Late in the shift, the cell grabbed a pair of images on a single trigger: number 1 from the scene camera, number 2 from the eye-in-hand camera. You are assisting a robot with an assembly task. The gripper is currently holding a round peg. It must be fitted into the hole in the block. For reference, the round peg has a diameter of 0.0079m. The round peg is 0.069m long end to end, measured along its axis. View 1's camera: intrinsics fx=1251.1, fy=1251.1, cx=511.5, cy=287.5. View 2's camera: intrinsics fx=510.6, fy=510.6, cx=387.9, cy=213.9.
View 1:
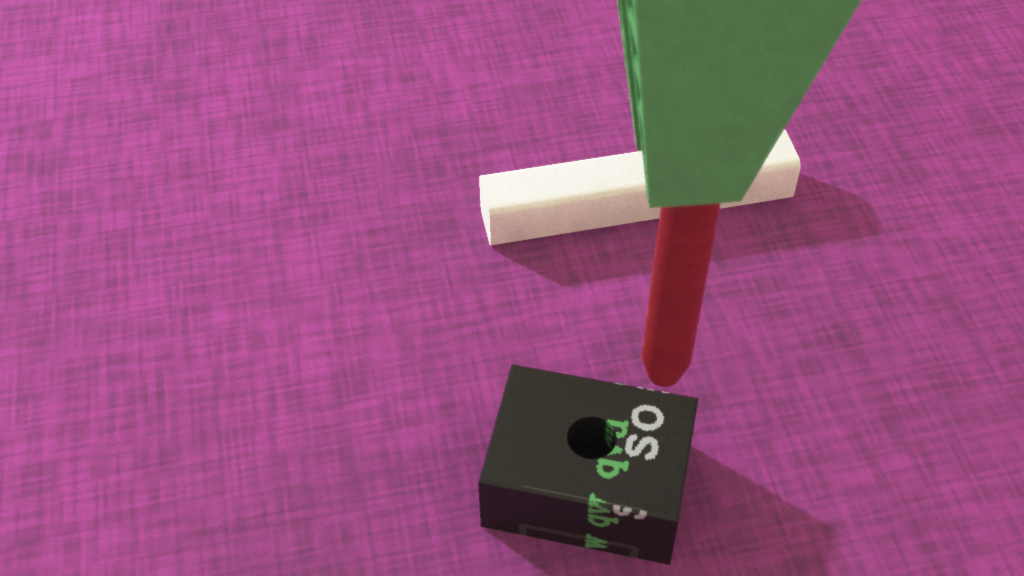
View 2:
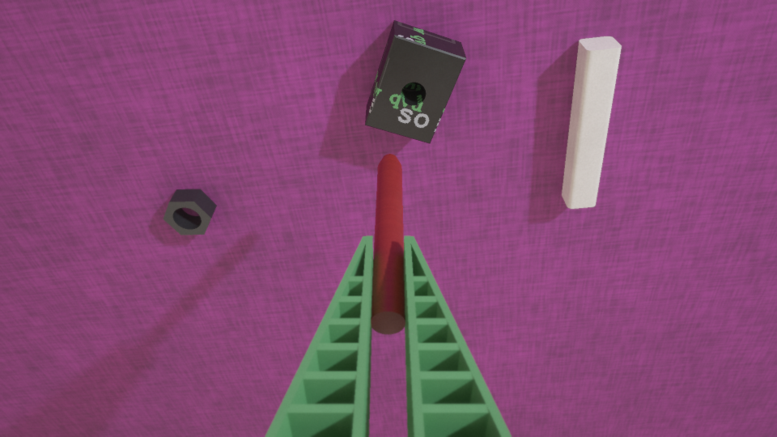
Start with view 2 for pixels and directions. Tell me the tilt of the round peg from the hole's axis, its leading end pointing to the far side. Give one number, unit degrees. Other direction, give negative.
-0.2
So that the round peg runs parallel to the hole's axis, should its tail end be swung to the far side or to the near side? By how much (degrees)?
near side, 0.2°
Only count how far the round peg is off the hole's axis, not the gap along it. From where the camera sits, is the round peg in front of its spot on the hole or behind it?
behind
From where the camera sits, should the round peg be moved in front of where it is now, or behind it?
in front
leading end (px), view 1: [663, 373]
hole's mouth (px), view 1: [591, 437]
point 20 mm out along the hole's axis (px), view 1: [596, 375]
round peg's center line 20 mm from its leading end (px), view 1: [675, 296]
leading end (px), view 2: [389, 160]
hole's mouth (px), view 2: [413, 94]
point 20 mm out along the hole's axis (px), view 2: [415, 119]
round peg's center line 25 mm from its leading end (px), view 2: [389, 205]
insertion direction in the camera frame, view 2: [0.00, -0.61, 0.79]
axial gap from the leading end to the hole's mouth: 31.7 mm
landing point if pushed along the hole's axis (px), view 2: [389, 116]
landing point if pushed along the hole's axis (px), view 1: [648, 474]
